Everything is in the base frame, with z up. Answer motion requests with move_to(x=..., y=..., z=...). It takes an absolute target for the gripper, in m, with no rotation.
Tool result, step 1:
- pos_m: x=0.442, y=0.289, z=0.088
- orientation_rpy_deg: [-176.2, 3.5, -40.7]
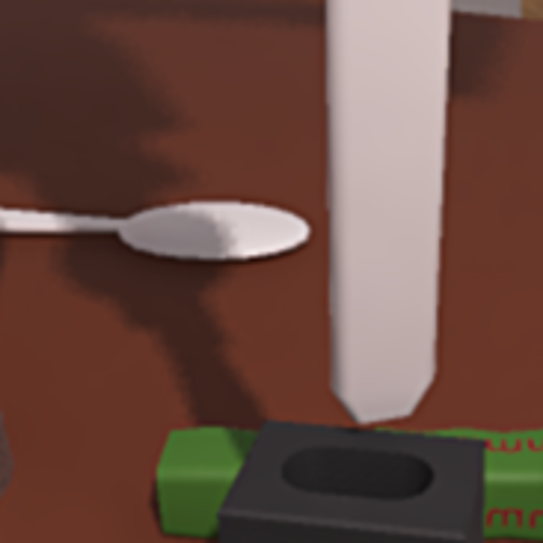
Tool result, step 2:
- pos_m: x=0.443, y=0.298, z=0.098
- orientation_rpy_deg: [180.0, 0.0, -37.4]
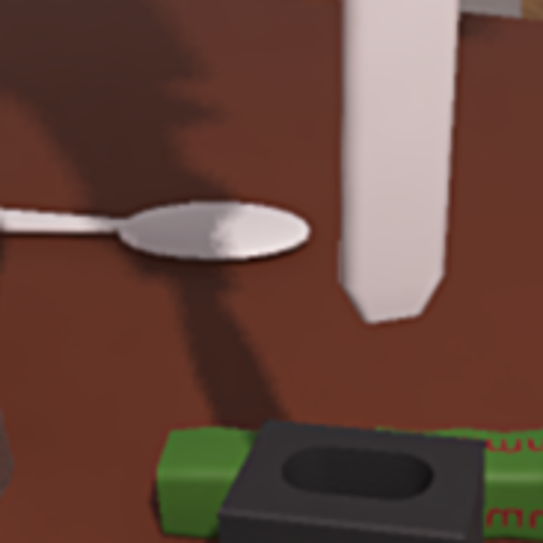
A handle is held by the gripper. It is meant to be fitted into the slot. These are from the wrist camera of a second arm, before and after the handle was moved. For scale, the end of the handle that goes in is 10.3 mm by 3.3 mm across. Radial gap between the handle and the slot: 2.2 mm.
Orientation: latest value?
[180.0, 0.0, -37.4]

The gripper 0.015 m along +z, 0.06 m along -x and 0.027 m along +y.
move_to(x=0.383, y=0.325, z=0.113)

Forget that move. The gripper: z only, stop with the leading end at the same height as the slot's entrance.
move_to(x=0.443, y=0.298, z=0.085)
